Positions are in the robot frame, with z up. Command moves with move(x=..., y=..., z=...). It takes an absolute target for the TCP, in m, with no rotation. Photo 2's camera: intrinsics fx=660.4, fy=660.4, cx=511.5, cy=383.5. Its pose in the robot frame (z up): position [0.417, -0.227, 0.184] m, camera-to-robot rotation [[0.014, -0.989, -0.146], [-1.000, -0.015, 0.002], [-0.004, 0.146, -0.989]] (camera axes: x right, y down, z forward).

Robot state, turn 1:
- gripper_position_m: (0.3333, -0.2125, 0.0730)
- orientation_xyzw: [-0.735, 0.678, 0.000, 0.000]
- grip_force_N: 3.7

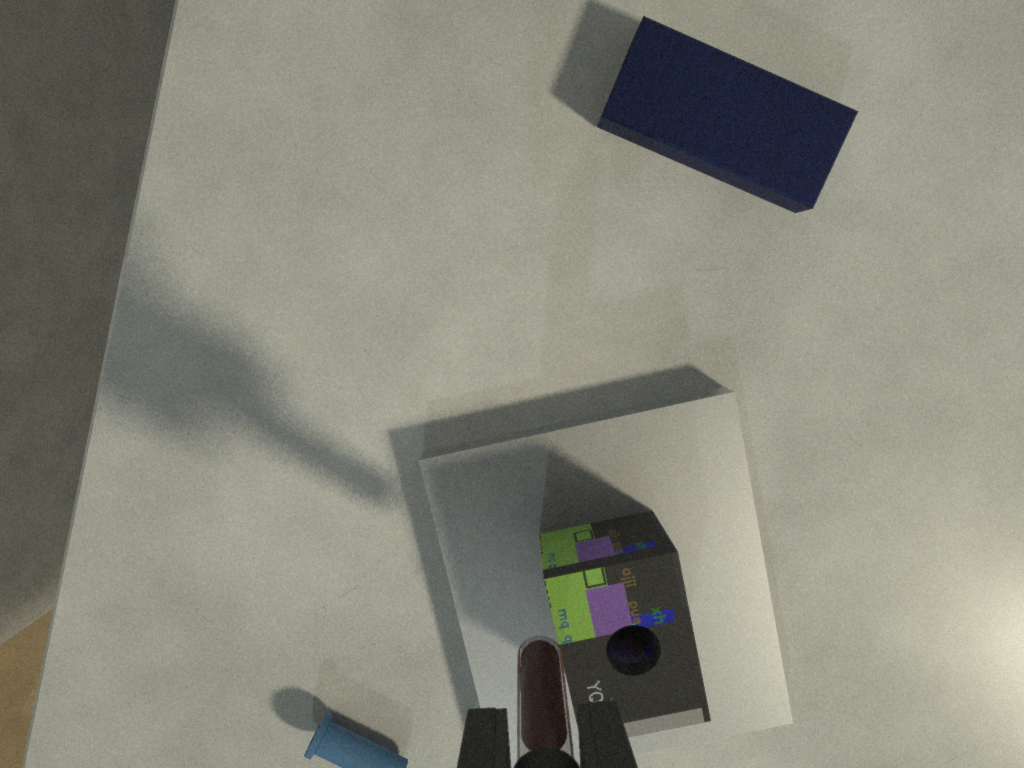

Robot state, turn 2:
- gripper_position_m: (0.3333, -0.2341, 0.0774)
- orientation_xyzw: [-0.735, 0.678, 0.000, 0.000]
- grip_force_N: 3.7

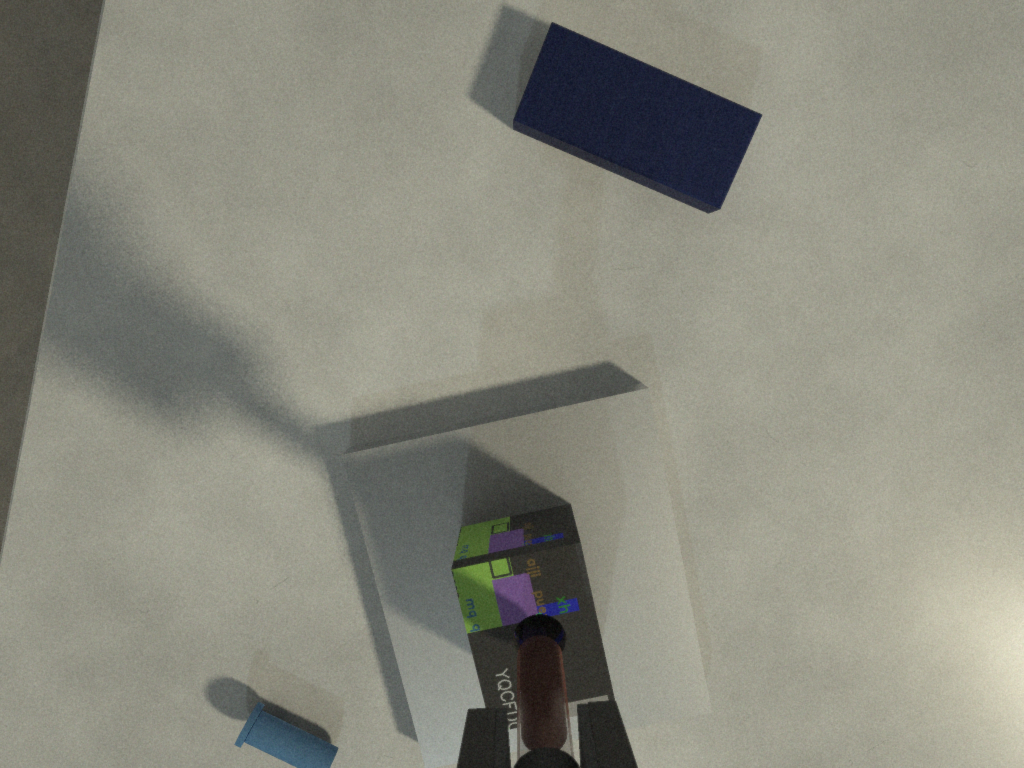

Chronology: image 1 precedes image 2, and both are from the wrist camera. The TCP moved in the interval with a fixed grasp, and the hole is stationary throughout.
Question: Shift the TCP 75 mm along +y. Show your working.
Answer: Now at (0.3333, -0.2341, 0.0774)
Move by (0.0000, 0.0750, 0.0000)
x: 0.3333 + 0.0000 = 0.3333
y: -0.2341 + 0.0750 = -0.1591
z: 0.0774 + 0.0000 = 0.0774
So: move(x=0.3333, y=-0.1591, z=0.0774)

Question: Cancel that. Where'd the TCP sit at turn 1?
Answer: (0.3333, -0.2125, 0.0730)

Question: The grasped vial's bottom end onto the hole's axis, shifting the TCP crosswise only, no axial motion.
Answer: move(x=0.3336, y=-0.2343, z=0.0774)
